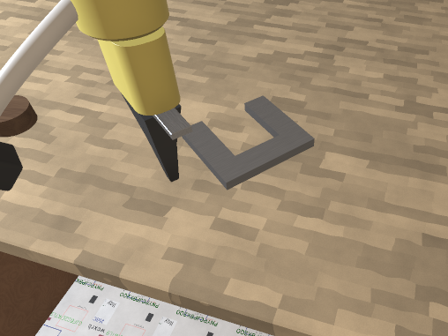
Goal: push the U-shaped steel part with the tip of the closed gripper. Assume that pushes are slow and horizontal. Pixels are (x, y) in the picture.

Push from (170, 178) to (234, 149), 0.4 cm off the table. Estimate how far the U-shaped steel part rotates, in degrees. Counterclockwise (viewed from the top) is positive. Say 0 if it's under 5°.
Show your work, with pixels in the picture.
In the picture, it goes mostly right.
The center of mass is at (250, 141).
The push's line passes through the center of mass.
Pushing right, through the center of mass, slides it with almost no turn.
Answer: 0
